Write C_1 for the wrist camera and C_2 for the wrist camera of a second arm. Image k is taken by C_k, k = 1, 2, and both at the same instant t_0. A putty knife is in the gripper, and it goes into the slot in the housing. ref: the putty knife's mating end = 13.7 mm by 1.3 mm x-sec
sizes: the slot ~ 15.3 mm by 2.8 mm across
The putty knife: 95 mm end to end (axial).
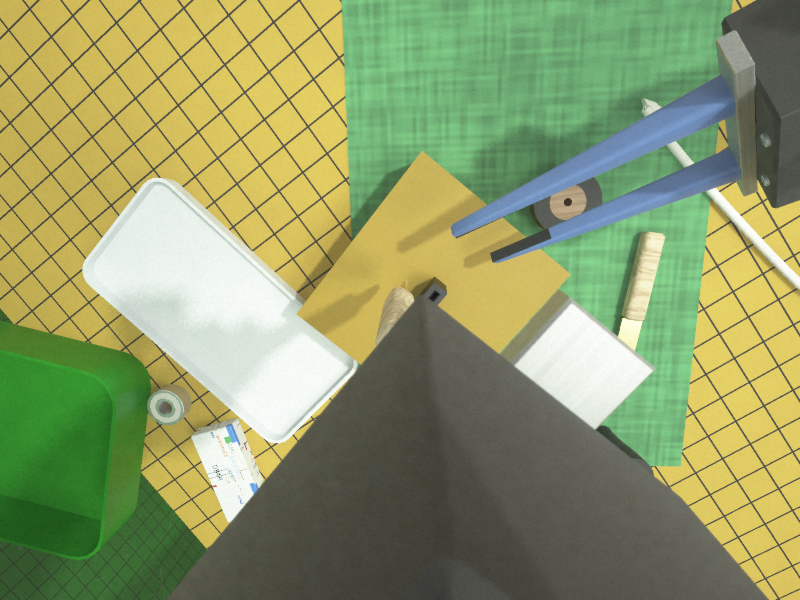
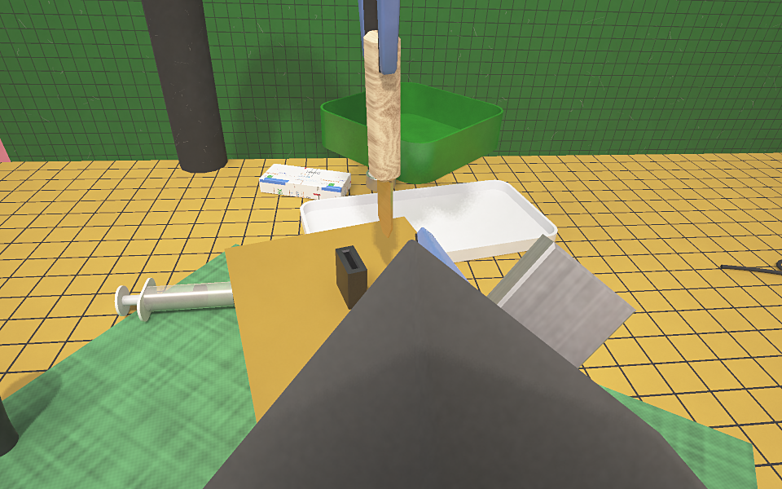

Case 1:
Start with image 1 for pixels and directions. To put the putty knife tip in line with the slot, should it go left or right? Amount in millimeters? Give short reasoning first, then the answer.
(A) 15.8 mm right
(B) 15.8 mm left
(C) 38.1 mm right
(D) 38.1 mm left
Tip at (400, 287), slot at (428, 302)
Gap along the axis ≈ 9.6 mm
Pushed straight in, it lands at (401, 284)
Its miss has a component of 27.1 px left
Scale that way ≈ 1.72 px/mm
Offset = 27.1 / 1.72 = 15.8 mm
Answer: A
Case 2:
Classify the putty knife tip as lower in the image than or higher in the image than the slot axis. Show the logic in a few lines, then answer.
Tip at (400, 287), slot at (428, 302)
Gap along the axis ≈ 9.6 mm
Pushed straight in, it lands at (401, 284)
Its miss has a component of 18.4 px up in the image
Scale that way ≈ 1.69 px/mm
Offset = 18.4 / 1.69 = 10.9 mm
Answer: higher
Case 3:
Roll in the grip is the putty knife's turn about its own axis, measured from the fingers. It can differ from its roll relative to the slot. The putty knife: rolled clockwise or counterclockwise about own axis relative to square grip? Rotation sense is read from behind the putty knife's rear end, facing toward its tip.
counterclockwise
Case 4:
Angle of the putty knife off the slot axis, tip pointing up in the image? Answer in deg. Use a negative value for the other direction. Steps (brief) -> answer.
Tip at (400, 287)
50 mm back along its center line: (397, 309)
If it were straight, that would be at (391, 307)
The difference has a component of 2.0 px down in the image
At about 2.11 px/mm, that's 2.0 / 2.11 = 0.9 mm
Its rear end leans asin(0.9 / 50) = 1° that way, so its tip points up in the image
Answer: 1
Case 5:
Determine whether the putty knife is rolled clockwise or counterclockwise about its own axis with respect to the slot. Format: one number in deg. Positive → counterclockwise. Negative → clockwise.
6
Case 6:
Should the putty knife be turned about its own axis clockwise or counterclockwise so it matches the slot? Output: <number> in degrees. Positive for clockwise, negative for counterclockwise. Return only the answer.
6
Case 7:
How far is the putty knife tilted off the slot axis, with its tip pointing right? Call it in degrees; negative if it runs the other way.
-3
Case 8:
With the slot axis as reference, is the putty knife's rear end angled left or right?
right
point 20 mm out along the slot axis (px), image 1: (427, 311)
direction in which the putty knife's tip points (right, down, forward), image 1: [0.02, -0.23, 0.97]
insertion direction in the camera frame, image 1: [0.08, -0.21, 0.97]
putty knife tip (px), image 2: (385, 235)
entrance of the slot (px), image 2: (350, 259)
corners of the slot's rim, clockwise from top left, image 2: (343, 251), (348, 250), (358, 267), (352, 268)
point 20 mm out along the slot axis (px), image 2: (350, 225)
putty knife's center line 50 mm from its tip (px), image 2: (383, 143)
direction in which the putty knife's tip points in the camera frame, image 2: [0.01, 0.80, 0.60]
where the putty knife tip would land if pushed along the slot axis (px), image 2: (385, 250)
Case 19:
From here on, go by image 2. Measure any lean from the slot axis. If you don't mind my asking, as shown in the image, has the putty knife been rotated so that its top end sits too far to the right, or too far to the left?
Its top end sits 3° too far to the left.
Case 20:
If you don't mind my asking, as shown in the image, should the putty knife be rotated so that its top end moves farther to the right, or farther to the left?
Its top end should move 3° farther to the right.
